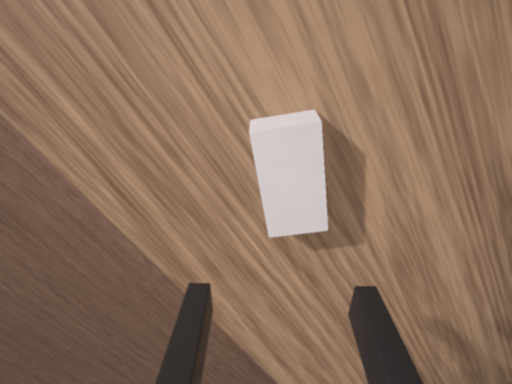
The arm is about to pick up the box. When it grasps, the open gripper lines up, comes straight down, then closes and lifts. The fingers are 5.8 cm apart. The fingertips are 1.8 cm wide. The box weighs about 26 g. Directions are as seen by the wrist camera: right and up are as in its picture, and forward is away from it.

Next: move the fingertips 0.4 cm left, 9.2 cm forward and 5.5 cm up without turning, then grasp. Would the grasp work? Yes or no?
No
